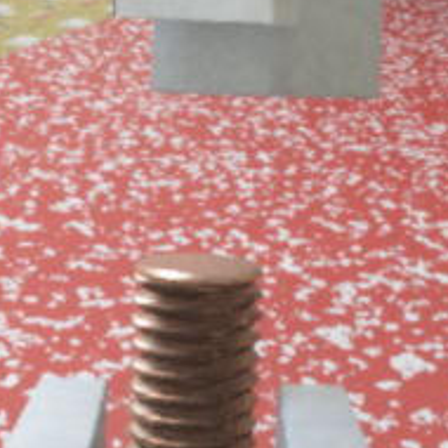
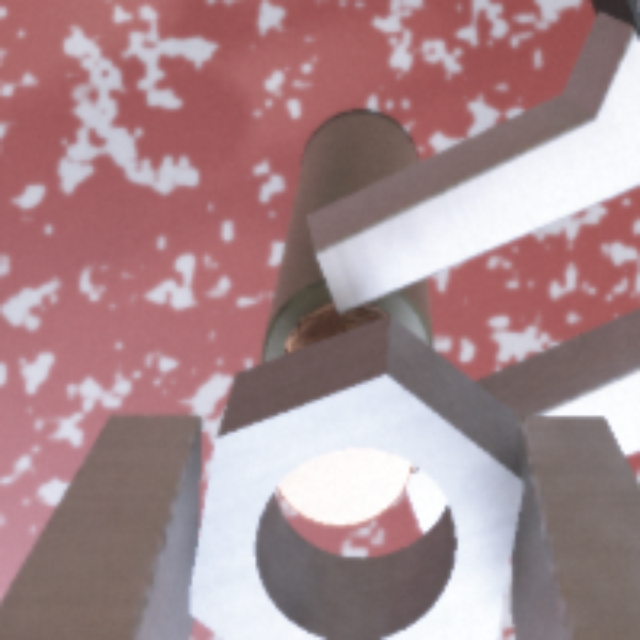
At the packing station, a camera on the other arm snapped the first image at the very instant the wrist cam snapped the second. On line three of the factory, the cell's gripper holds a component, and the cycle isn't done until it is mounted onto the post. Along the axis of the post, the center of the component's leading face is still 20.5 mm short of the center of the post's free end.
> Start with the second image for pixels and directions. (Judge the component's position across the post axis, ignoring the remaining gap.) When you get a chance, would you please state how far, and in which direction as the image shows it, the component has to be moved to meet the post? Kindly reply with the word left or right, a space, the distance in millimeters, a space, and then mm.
left 2 mm

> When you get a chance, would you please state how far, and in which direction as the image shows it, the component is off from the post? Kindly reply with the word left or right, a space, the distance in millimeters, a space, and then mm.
right 2 mm

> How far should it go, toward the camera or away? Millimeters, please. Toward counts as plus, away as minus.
-8 mm

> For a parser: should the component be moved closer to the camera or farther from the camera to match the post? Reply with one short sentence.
It should be moved farther from the camera.

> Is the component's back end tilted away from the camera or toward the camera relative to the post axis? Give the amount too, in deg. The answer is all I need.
away, 1°
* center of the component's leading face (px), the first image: (263, 96)
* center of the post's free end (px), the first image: (199, 263)
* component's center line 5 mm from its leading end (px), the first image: (264, 53)
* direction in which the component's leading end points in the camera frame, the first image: [-0.03, 1.00, -0.09]
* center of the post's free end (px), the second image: (342, 456)
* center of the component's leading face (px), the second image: (363, 469)
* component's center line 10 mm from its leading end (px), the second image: (358, 524)
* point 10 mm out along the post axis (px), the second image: (339, 500)
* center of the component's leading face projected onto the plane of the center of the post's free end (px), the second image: (366, 383)
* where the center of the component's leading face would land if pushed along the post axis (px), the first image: (254, 272)
